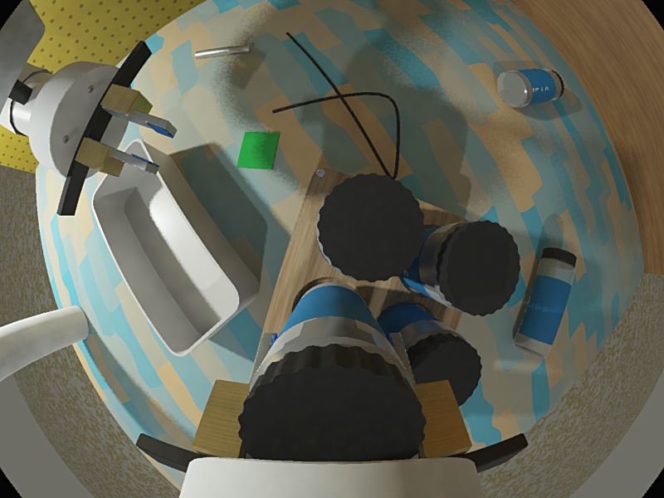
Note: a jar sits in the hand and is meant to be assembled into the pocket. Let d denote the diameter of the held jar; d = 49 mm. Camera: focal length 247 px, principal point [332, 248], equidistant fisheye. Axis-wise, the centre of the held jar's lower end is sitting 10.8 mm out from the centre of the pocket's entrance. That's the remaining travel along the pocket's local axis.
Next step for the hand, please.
Shift the jar 1.6 mm left and 1.0 mm away from the camera. Then push it straight in.
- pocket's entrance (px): [329, 314]
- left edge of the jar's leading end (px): [299, 316]
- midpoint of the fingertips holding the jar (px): [332, 346]
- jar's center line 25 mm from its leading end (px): [331, 328]
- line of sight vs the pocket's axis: 15 deg
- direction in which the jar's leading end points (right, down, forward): [0.00, 0.00, 1.00]
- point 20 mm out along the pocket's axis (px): [329, 322]
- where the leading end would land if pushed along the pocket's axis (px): [331, 313]
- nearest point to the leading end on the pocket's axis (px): [329, 318]
